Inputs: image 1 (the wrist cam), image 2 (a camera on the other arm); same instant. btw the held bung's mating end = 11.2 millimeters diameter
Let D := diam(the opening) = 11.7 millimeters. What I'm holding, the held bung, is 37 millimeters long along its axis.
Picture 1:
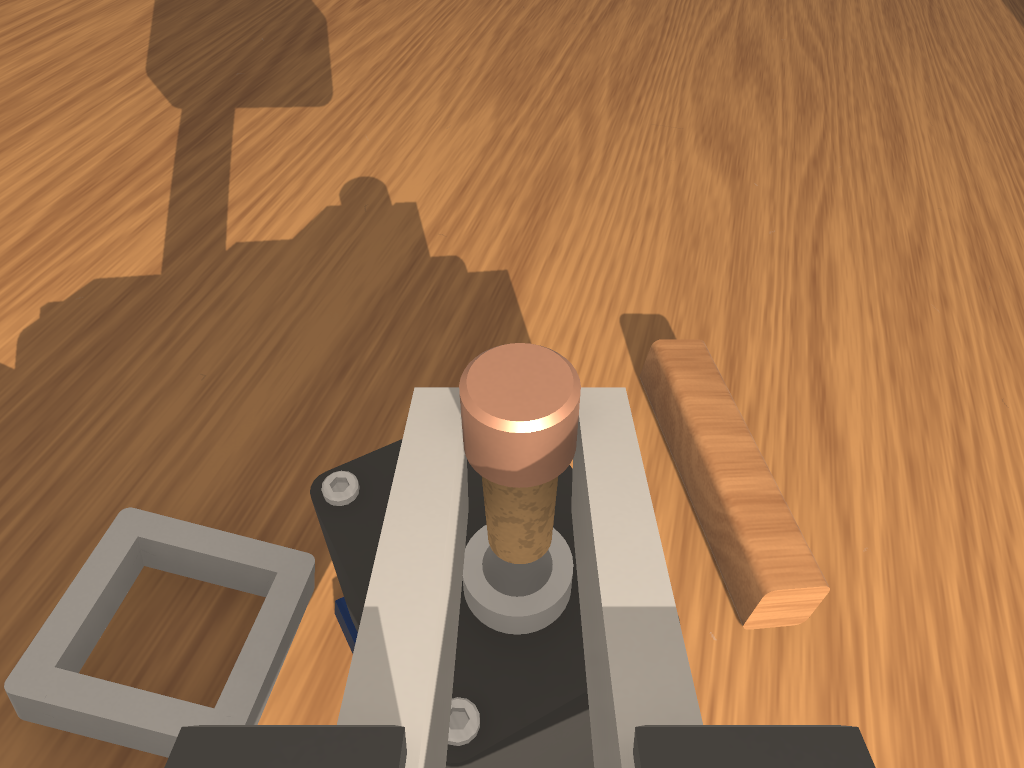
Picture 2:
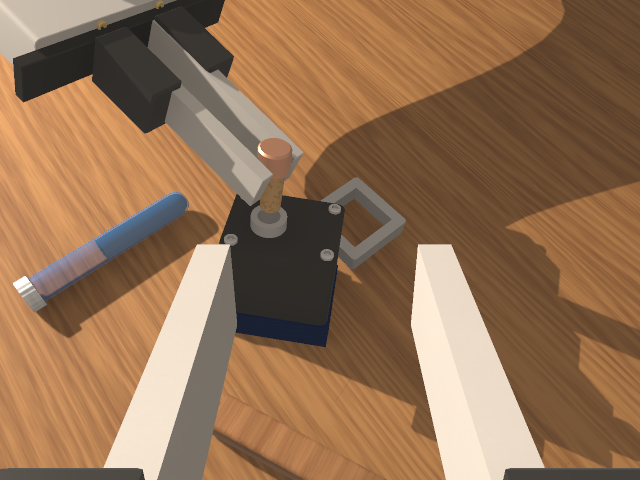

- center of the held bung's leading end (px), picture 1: (520, 536)
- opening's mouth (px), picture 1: (517, 564)
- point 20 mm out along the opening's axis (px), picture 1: (517, 498)
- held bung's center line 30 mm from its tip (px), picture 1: (520, 413)
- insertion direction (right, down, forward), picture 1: [0.00, 0.65, 0.76]
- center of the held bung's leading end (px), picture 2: (270, 205)
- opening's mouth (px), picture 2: (269, 215)
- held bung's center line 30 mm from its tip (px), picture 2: (274, 158)
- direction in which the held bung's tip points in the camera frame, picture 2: [-0.13, 0.68, 0.72]
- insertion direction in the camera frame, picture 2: [-0.10, 0.70, 0.71]
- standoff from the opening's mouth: 8 mm
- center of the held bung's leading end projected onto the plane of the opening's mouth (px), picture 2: (269, 217)
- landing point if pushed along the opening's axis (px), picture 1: (519, 559)
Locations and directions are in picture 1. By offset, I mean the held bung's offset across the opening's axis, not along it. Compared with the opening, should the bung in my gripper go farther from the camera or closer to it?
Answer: It should go closer to the camera.
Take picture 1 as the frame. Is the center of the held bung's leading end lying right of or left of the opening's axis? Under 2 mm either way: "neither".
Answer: neither
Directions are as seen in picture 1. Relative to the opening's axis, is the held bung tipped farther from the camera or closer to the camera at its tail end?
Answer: farther
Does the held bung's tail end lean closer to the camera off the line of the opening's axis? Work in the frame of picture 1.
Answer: no
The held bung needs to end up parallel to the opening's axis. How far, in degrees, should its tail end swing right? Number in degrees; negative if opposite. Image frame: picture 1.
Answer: +0.3
